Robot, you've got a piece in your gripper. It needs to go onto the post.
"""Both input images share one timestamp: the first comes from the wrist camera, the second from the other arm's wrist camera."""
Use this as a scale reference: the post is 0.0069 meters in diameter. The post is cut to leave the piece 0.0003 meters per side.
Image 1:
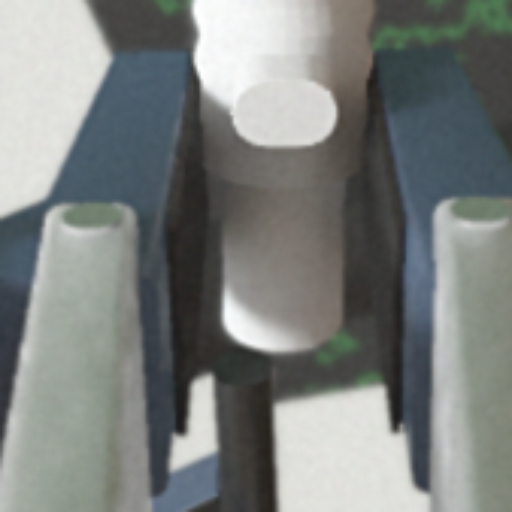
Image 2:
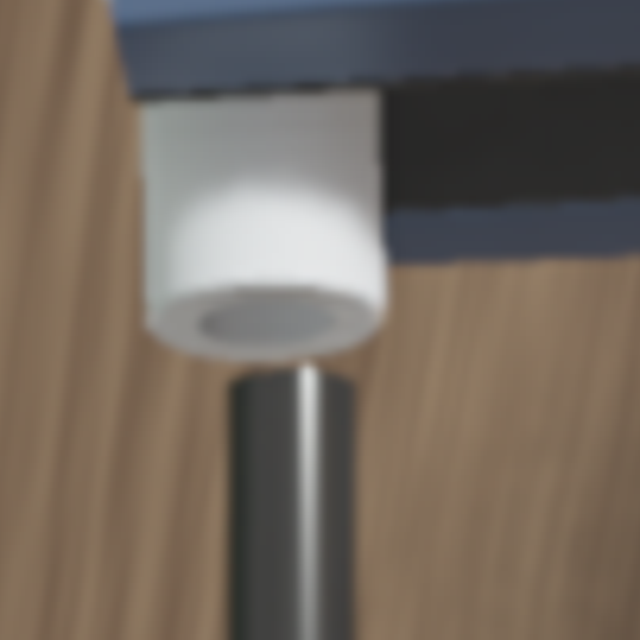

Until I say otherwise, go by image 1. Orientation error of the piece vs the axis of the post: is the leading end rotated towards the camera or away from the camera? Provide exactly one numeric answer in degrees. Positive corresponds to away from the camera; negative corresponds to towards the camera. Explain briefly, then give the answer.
If it were straight, the piece would be seen about 57° from end-on
It's seen about 59° from end-on
Its rear end leans 59 - 57 = 2° away from the camera, so its leading end points towards the camera
=> -2

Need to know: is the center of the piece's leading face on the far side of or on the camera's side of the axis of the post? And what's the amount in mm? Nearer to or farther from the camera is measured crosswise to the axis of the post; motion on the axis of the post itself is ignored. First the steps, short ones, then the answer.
Image 1: leading end at [283, 321], post at [242, 367]
Image 2: leading end at [266, 324], post at [291, 387]
Let g be the gap along the axis, d the offset away from image 1's camera, and s the offset to the right in image 1
s ≈ 4.8 mm
In image 1 it looks 4.8 mm out along the axis: 0.82 g + 0.57 d - 0.01 s = 4.8
In image 2 it looks -1.4 mm across the axis (right is positive): -1.0 d = -1.4
Solving: g = 4.9 mm, d = 1.4 mm
=> far side, 1.4 mm

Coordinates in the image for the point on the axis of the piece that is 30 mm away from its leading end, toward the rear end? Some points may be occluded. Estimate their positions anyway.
[283, 65]

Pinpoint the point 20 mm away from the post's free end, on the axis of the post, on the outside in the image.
[233, 208]

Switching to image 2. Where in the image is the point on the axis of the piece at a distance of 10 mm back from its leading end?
[260, 148]

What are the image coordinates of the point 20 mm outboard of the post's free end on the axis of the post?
[291, 21]

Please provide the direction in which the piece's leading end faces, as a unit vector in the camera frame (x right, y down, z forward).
[0.03, 0.99, -0.13]

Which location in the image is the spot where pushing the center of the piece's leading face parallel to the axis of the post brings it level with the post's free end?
[266, 412]

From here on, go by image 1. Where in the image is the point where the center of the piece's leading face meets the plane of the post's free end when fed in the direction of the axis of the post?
[284, 358]
